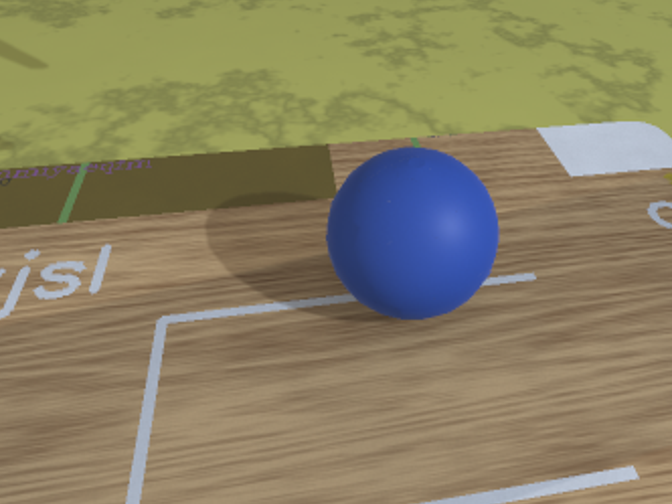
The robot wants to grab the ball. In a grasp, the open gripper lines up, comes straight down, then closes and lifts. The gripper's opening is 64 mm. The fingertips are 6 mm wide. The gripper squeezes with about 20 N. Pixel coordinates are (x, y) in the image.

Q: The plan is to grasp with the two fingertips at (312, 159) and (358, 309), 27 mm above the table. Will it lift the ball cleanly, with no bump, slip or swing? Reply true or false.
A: false
